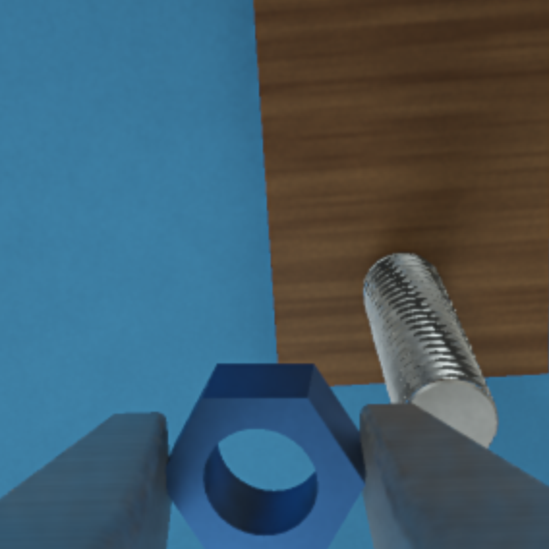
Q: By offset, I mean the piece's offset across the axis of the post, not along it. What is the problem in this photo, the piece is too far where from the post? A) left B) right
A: A
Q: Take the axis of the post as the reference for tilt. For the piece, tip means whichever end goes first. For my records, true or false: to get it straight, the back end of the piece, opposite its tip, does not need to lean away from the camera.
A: False
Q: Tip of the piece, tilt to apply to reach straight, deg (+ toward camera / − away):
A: 8.1°
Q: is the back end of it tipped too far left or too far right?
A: left
